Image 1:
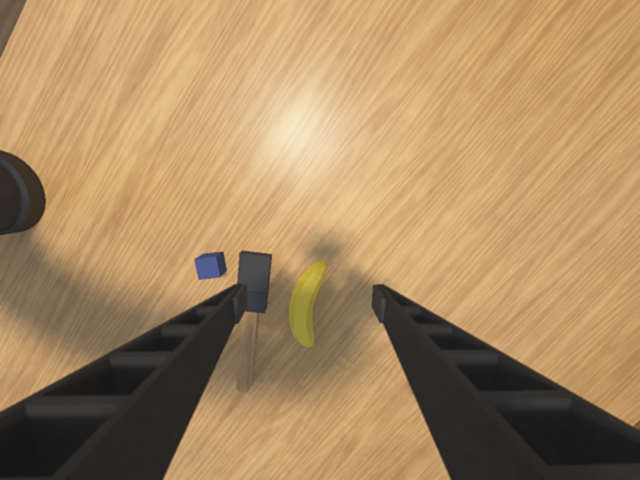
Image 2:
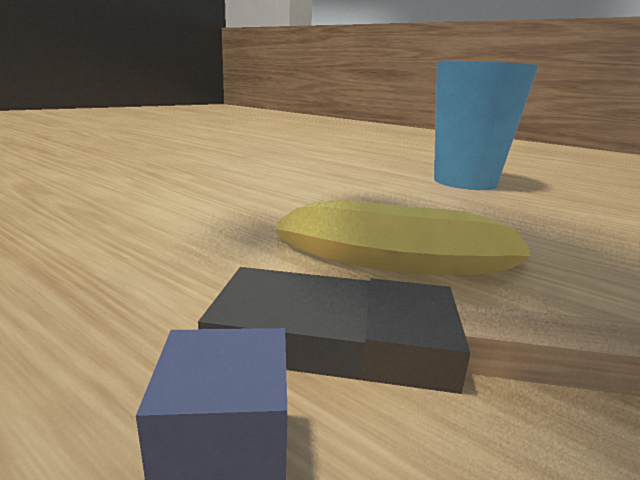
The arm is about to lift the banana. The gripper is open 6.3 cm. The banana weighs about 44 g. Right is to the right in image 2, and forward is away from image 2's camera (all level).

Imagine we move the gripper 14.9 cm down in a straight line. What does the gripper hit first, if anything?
Nothing
